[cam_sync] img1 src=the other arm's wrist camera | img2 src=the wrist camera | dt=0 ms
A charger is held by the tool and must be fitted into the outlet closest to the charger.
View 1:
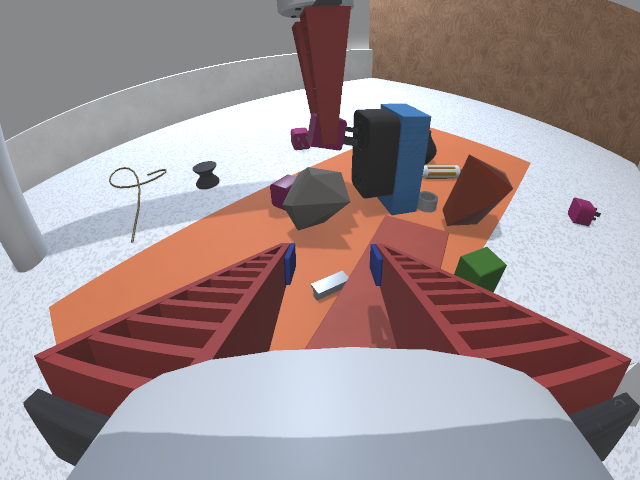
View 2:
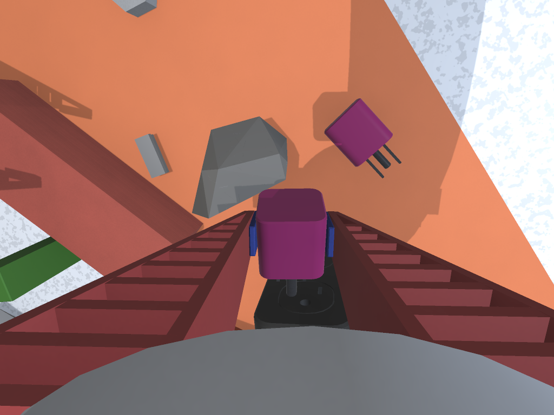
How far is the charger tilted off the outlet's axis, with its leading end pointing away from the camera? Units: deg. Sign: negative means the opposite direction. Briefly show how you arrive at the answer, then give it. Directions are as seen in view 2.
Leading end at (291, 284)
30 mm back along its center line: (290, 233)
If it were straight, that would be at (287, 226)
The difference has a component of 5.4 px nearer to the camera
At about 0.78 px/mm, that's 5.4 / 0.78 = 6.9 mm
Its back end leans asin(6.9 / 30) = 13° that way, so its leading end points further from the camera
Answer: 13
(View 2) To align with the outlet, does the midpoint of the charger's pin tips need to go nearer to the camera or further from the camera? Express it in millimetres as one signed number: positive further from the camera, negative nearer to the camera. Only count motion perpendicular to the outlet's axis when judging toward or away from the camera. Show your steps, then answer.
View 2: leading end at (291, 284), outlet at (306, 295)
View 1: leading end at (356, 136), outlet at (360, 135)
Let g be the gap along the axis, d the offset away from view 2's camera, and s the offset to the right in view 2
s ≈ -7.0 mm
In view 2 it looks 5.2 mm out along the axis: 0.85 g + 0.52 d + 0.01 s = 5.2
In view 1 it looks 0.9 mm across the axis (down is positive): 0.98 d - 0.22 s = 0.9
Solving: g = 6.6 mm, d = -0.7 mm
Answer: 0.7
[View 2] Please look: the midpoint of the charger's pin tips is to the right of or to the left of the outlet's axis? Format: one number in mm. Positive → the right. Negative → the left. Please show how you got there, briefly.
Leading end at (291, 284), outlet at (306, 295)
Gap along the axis ≈ 6.6 mm
Pushed straight in, it lands at (291, 297)
Its miss has a component of 14.5 px to the left
Scale that way ≈ 2.06 px/mm
Offset = 14.5 / 2.06 = 7.0 mm
Answer: -7.0
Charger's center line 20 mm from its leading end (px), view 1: (336, 133)
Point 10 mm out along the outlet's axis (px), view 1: (350, 136)
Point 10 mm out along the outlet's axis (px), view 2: (305, 277)
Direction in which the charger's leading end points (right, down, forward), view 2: [0.03, 0.87, 0.50]
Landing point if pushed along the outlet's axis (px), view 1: (362, 136)
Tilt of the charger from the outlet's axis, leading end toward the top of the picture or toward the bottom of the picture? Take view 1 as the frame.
Down
